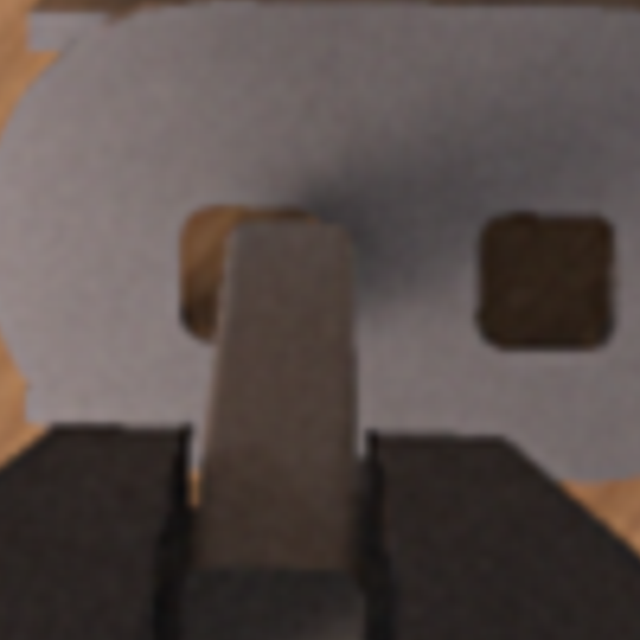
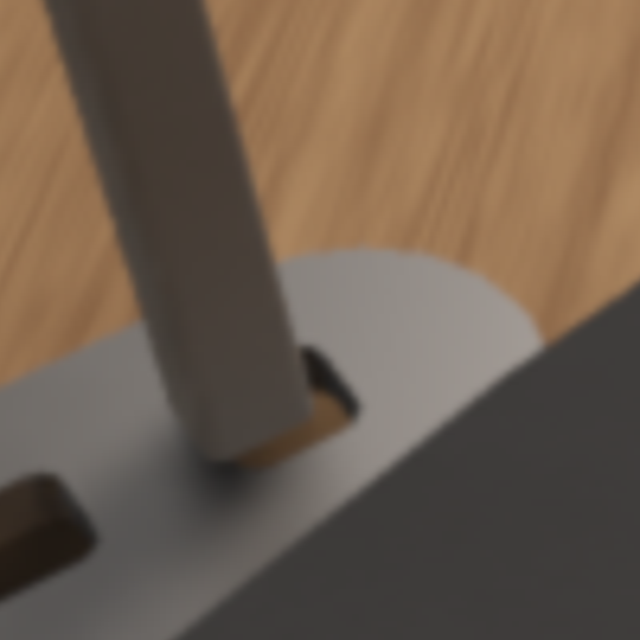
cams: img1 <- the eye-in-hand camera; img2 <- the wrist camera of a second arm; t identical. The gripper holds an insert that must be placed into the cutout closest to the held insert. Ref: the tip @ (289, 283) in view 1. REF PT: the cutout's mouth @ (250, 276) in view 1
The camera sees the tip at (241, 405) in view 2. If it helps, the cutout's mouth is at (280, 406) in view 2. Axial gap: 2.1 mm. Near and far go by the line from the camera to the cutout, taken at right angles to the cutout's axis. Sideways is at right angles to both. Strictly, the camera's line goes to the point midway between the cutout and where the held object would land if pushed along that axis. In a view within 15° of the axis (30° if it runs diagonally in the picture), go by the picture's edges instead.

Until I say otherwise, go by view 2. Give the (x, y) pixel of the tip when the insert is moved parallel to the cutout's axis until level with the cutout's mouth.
(246, 423)
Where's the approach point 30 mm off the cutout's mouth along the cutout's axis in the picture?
(209, 141)
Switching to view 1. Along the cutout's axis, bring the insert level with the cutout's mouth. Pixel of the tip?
(289, 277)
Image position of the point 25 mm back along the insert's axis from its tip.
(285, 373)
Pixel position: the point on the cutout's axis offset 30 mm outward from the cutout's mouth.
(241, 369)
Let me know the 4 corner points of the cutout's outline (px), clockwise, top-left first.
(180, 204), (323, 208), (319, 346), (178, 343)
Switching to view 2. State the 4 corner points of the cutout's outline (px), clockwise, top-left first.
(190, 395), (311, 337), (372, 416), (248, 478)
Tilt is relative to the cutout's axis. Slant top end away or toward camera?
toward
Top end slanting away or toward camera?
away
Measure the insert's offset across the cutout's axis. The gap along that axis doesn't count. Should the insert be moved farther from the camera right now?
Yes
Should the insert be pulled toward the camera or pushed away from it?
pushed
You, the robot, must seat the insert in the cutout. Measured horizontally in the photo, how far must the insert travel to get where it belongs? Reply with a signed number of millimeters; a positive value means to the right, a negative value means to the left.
+3.0 mm
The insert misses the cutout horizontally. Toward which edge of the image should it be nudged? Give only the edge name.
right
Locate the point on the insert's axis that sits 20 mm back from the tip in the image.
(189, 226)
